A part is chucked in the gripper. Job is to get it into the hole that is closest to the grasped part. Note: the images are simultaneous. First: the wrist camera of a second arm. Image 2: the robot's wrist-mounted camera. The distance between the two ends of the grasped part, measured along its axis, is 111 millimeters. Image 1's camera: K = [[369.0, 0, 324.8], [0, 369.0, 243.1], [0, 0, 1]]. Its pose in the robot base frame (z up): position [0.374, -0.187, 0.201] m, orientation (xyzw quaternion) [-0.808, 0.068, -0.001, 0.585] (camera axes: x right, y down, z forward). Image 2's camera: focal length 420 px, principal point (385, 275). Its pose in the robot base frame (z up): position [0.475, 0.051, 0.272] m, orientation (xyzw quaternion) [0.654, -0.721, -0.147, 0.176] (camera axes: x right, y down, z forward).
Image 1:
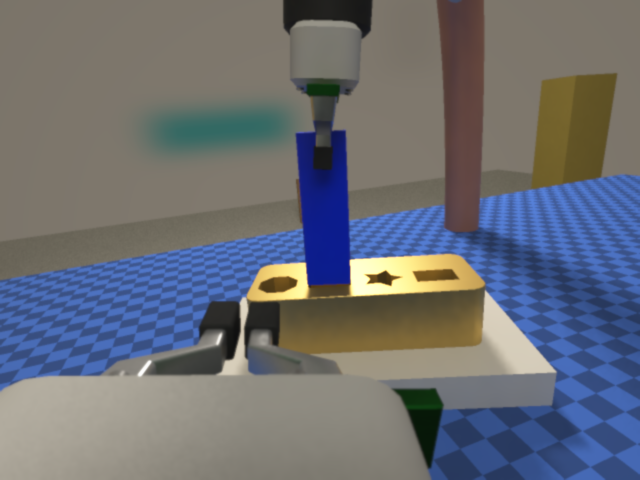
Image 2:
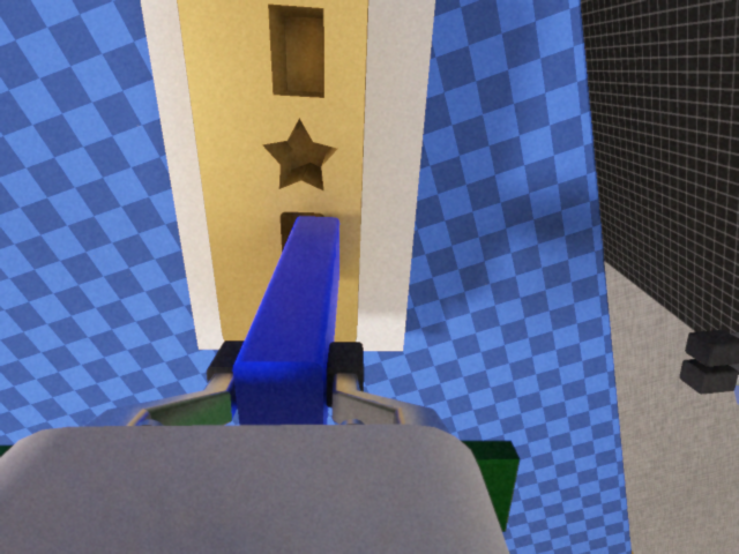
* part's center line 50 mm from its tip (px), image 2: (307, 299)
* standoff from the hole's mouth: 5.4 mm
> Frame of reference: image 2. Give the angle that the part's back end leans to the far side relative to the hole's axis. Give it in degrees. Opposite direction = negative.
-1
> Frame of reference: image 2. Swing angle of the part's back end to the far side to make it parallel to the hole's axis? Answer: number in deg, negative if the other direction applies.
1
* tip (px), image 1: (329, 279)
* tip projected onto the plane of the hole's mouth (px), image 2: (319, 246)
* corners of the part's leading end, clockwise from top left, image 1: (308, 274), (350, 273), (351, 283), (306, 285)
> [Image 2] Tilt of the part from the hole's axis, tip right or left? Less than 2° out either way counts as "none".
none
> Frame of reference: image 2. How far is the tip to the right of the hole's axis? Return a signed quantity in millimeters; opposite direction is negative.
7.6
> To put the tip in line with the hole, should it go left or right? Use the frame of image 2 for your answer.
left
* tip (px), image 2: (318, 250)
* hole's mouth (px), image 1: (329, 281)
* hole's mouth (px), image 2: (303, 246)
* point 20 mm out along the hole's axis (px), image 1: (327, 258)
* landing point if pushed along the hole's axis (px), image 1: (329, 285)
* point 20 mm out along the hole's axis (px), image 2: (298, 263)
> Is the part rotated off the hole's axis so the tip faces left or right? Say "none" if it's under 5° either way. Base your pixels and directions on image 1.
none
